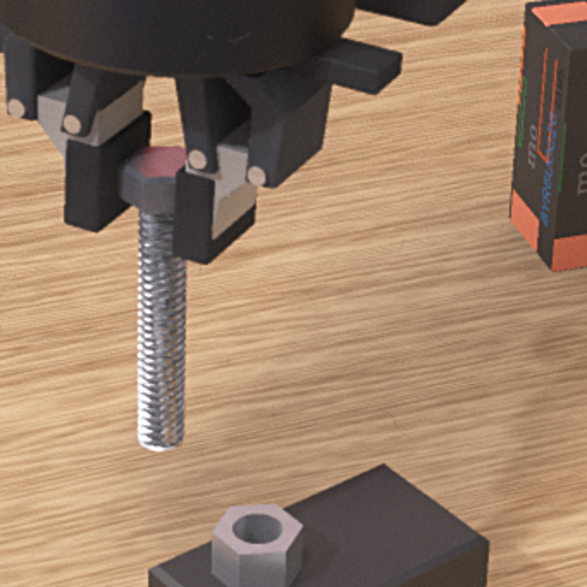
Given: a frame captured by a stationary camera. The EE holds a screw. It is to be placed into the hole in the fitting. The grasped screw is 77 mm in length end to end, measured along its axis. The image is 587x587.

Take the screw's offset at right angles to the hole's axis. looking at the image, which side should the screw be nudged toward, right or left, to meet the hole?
right

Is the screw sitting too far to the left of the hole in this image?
Yes

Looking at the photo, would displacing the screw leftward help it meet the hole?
No

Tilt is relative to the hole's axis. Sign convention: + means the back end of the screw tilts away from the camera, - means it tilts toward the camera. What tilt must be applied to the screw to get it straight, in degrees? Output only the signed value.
-3

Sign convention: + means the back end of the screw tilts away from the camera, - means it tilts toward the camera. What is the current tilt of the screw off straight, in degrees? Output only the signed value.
+3

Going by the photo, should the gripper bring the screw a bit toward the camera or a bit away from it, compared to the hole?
A bit toward the camera, 2.3 mm.

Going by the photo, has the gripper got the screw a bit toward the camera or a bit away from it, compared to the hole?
A bit away from the camera, 2.3 mm.

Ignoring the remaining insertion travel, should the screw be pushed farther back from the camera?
No.
